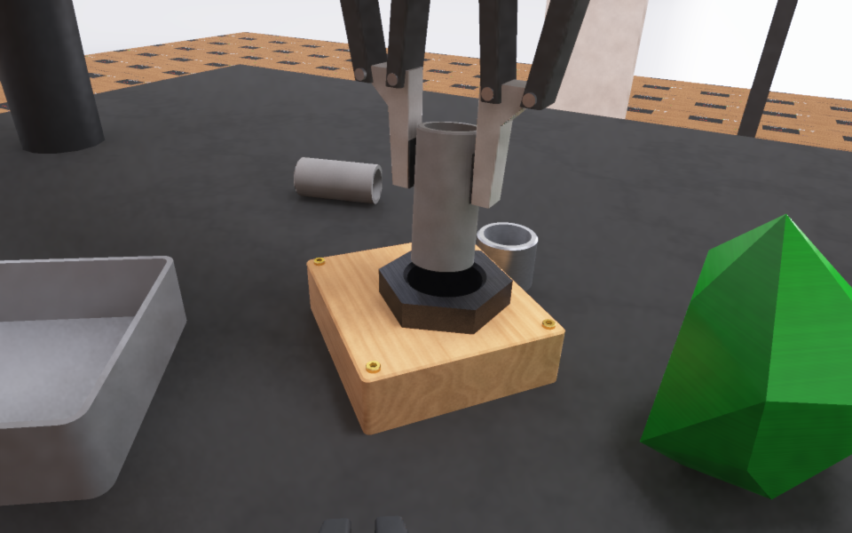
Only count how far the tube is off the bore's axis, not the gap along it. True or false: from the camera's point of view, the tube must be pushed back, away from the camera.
False
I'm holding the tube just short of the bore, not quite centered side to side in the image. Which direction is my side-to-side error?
Leftward.
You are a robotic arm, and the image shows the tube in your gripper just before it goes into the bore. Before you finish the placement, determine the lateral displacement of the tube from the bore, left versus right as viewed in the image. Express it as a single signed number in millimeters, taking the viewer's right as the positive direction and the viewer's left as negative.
-1 mm
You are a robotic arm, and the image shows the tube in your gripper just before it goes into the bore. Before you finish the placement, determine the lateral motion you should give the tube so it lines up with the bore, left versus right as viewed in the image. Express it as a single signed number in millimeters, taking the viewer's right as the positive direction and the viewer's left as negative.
+1 mm
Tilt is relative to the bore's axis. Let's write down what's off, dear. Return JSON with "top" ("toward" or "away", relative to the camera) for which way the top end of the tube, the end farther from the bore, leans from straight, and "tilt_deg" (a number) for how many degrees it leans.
{"top": "away", "tilt_deg": 7}
